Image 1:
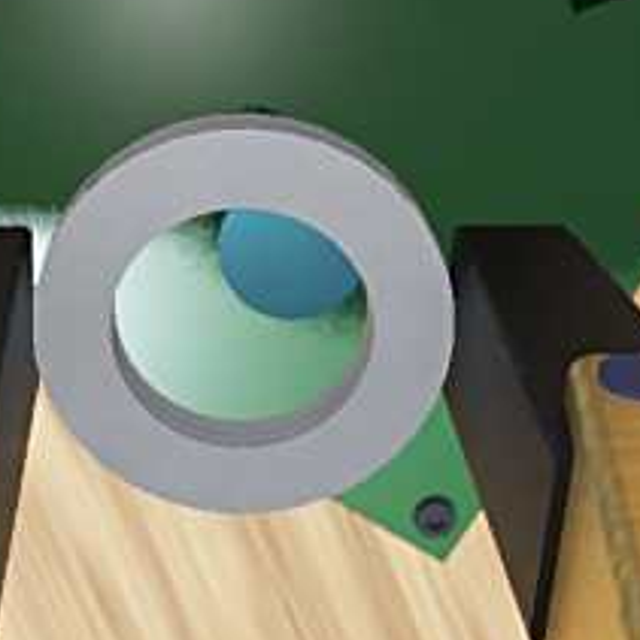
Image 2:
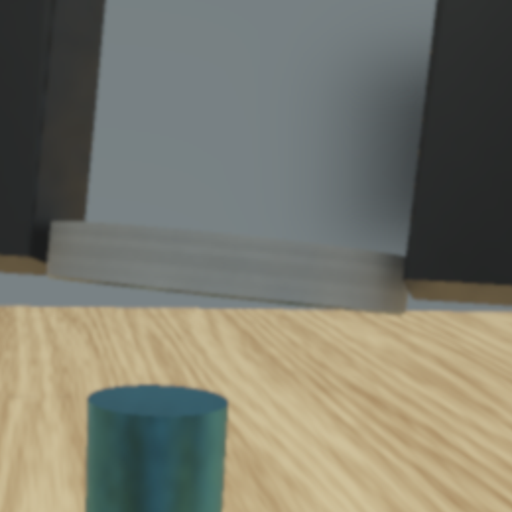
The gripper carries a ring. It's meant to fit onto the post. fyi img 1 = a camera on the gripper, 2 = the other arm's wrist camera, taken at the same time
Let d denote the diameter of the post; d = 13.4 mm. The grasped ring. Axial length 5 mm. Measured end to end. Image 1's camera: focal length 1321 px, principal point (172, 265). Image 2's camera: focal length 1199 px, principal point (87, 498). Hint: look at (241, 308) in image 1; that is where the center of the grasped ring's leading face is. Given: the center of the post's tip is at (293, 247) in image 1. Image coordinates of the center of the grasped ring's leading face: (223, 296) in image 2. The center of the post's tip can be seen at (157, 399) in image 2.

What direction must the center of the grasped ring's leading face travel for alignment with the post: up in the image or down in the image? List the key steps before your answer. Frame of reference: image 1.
Leading end at (241, 308), post at (293, 247)
Gap along the axis ≈ 9.7 mm
Pushed straight on, it lands at (235, 280)
Its miss has a component of 33.2 px down in the image
Scale that way ≈ 10.87 px/mm
Offset = 33.2 / 10.87 = 3.1 mm
Answer: up

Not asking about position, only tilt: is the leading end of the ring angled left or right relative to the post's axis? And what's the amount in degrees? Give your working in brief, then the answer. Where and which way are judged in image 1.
Leading end at (241, 308)
10 mm back along its center line: (242, 359)
If it were straight, that would be at (247, 341)
The difference has a component of 5.2 px left
At about 13.3 px/mm, that's 5.2 / 13.3 = 0.4 mm
Its rear end leans asin(0.4 / 10) = 2° that way, so its leading end points right
Answer: right, 2°

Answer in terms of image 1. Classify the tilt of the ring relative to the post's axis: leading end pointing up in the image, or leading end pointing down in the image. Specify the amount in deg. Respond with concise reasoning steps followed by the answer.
Leading end at (241, 308)
10 mm back along its center line: (242, 359)
If it were straight, that would be at (247, 341)
The difference has a component of 18.1 px down in the image
At about 12.72 px/mm, that's 18.1 / 12.72 = 1.4 mm
Its rear end leans asin(1.4 / 10) = 8° that way, so its leading end points up in the image
Answer: up, 8°
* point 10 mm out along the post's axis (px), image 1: (304, 273)
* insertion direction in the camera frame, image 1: [0.00, -0.22, 0.98]
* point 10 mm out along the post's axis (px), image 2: (161, 293)
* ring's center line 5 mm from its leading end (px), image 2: (230, 242)
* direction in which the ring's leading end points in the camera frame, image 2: [-0.10, 0.98, 0.18]
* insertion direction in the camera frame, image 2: [-0.02, 0.95, 0.30]
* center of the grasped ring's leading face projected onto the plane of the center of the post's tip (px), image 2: (218, 397)
